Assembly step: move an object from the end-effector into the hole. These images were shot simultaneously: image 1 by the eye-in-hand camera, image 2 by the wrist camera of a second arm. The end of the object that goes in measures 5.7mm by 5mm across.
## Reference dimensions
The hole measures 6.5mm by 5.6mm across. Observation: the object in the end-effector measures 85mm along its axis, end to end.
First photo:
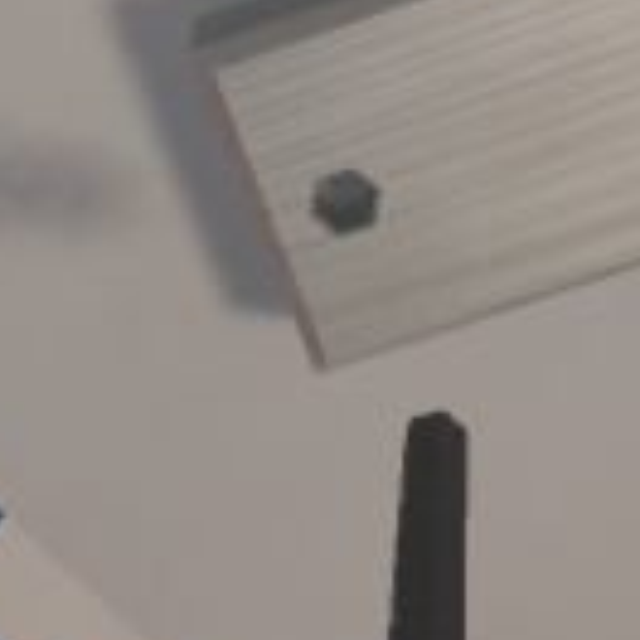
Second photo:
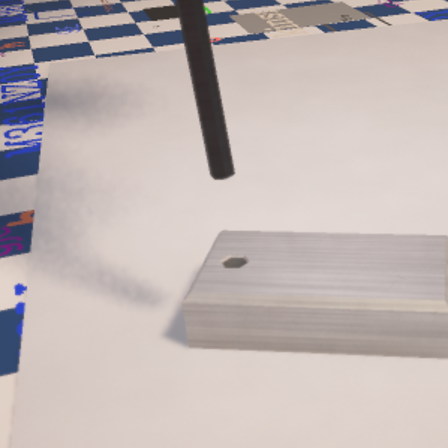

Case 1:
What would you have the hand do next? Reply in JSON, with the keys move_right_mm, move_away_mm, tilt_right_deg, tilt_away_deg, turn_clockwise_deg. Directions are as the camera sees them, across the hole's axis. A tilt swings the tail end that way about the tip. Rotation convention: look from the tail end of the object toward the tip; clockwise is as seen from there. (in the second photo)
{"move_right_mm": 0.4, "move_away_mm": 12.5, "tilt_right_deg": 4, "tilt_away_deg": -3, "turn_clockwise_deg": 0}
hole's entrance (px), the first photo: (344, 203)
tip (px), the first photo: (435, 437)
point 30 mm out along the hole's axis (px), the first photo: (352, 331)
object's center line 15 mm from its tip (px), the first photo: (431, 526)
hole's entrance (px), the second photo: (234, 261)
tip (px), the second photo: (222, 175)
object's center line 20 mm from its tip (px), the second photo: (206, 88)
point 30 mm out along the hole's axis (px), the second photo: (221, 150)
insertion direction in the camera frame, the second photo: [0.04, 0.87, 0.49]
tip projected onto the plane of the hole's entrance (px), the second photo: (235, 286)
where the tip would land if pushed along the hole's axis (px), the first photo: (416, 301)
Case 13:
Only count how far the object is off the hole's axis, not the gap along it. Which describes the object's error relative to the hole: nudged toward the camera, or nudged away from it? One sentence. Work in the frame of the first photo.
It's nudged away from the camera.
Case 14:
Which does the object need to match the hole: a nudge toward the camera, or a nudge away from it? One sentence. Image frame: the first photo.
It needs a nudge toward the camera.
